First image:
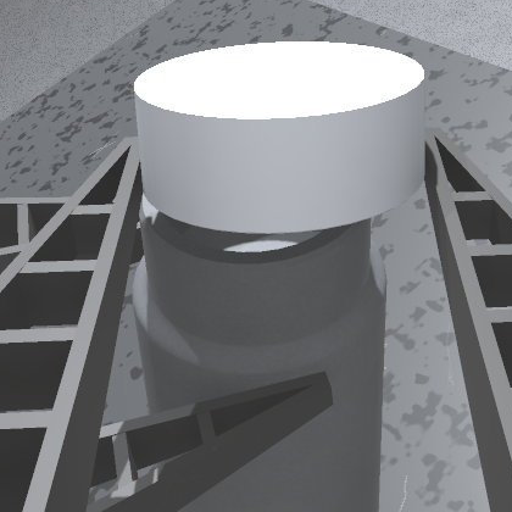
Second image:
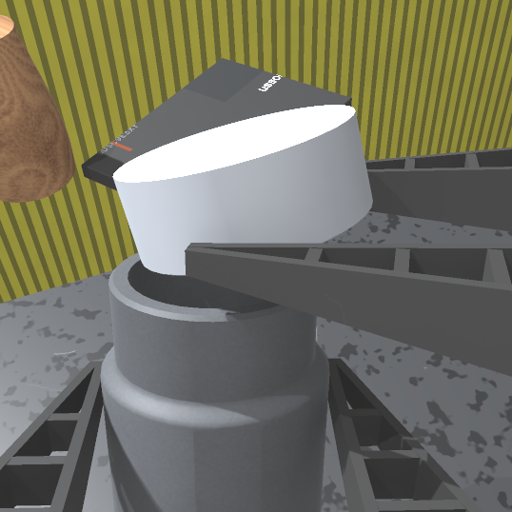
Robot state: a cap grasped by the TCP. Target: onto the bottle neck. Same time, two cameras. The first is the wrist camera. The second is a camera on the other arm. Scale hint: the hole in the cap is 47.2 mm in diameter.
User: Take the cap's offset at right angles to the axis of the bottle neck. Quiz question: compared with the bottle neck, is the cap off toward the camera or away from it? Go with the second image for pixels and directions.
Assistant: Away from it

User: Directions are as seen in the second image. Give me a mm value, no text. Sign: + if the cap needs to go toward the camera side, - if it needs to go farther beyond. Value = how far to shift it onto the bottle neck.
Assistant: 4.0

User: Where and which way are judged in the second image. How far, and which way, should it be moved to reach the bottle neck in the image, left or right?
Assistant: 9.0 mm left

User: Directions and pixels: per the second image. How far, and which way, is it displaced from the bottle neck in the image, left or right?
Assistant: 9.0 mm right

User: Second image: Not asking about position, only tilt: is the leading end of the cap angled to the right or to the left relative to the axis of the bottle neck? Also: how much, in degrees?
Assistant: 14.8° right

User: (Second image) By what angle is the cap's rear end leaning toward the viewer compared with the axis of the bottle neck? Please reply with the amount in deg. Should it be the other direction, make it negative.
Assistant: -2.8

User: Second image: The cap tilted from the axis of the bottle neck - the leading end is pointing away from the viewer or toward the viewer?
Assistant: Toward

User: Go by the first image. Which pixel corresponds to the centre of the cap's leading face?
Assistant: [285, 174]

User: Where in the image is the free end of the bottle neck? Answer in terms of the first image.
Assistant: [255, 188]

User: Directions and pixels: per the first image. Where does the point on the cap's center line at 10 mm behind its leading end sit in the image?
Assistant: [282, 123]

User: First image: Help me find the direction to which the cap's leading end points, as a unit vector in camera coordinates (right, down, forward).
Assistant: [0.03, 0.97, 0.26]

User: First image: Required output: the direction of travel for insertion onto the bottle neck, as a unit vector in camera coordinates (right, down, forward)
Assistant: [0.00, 0.87, 0.50]

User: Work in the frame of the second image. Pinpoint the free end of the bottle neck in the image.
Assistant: [214, 272]

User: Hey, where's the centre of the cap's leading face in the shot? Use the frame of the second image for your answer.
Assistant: [255, 227]

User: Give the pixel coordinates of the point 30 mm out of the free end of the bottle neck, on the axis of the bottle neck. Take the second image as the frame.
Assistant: [211, 132]

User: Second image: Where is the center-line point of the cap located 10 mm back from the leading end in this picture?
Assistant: [243, 183]

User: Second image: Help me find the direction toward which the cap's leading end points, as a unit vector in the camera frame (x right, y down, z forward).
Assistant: [0.25, 0.88, 0.39]

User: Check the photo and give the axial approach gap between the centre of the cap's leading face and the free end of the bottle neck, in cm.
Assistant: 0.89

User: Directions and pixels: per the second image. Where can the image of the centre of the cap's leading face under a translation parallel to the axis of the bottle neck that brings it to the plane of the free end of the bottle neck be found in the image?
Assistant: [254, 265]

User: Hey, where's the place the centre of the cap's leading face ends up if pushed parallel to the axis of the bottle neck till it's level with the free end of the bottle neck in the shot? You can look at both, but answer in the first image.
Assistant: [286, 212]
